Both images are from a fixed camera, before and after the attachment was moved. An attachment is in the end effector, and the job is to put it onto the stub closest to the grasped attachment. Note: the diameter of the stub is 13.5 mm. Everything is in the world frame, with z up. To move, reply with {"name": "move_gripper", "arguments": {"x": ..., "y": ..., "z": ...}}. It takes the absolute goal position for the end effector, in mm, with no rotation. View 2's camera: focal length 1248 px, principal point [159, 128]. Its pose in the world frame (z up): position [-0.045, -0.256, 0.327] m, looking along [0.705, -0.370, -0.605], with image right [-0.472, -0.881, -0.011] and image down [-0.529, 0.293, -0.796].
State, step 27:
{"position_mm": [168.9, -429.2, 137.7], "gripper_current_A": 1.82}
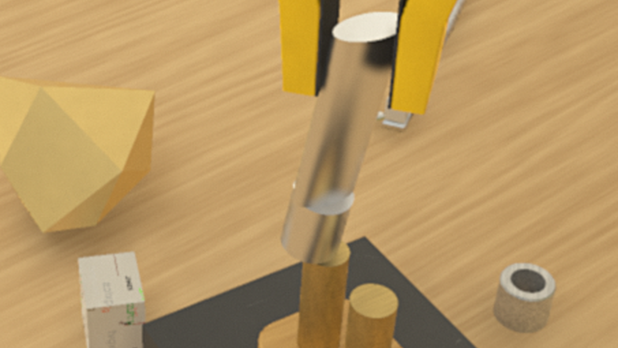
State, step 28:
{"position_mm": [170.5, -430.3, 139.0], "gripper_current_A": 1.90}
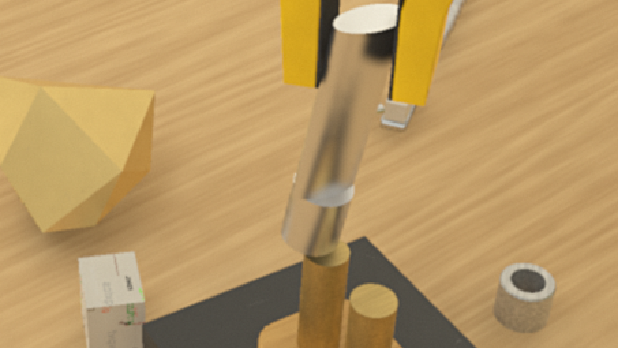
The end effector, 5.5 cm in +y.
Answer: {"name": "move_gripper", "arguments": {"x": 170.5, "y": -375.3, "z": 139.0}}
